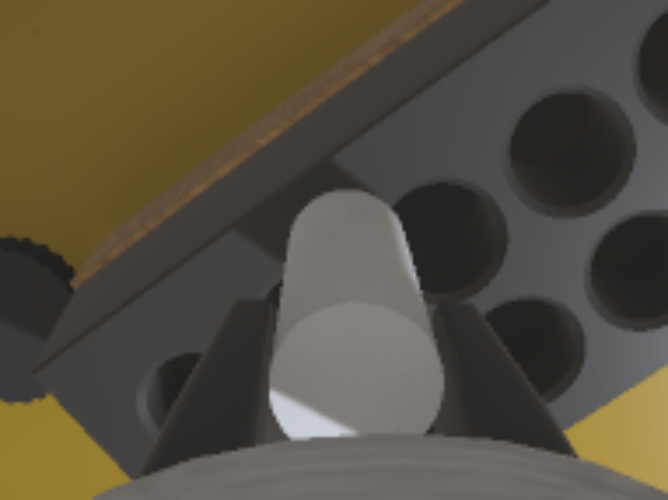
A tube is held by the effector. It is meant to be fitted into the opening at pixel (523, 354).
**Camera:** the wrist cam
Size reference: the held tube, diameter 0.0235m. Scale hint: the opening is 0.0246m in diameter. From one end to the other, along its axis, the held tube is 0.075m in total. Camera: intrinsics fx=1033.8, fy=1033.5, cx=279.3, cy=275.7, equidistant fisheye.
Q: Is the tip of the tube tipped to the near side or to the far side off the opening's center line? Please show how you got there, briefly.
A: If it were straight, the tube would be seen about 21° from end-on
It's seen about 15° from end-on
Its rear end leans 21 - 15 = 6° to the near side, so its tip points to the far side
So: Far side
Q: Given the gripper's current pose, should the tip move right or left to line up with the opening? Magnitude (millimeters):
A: Right, 30.6 mm
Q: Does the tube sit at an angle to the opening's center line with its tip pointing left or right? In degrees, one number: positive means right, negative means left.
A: -1
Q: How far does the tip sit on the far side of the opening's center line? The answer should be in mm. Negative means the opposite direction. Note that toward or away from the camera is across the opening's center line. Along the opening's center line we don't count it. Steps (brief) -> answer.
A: Tip at [346, 245], opening at [523, 354]
Gap along the axis ≈ 3.1 mm
Pushed straight in, it lands at [346, 240]
Its miss has a component of 153.5 px to the near side
Scale that way ≈ 4.33 px/mm
Offset = 153.5 / 4.33 = 35.5 mm
So: -35.5
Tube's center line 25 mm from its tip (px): [349, 280]
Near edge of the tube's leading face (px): [333, 196]
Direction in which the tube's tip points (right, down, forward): [0.05, -0.28, 0.96]
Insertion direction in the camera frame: [0.04, -0.38, 0.92]
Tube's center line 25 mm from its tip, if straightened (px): [349, 294]
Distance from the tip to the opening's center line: 46.8 mm
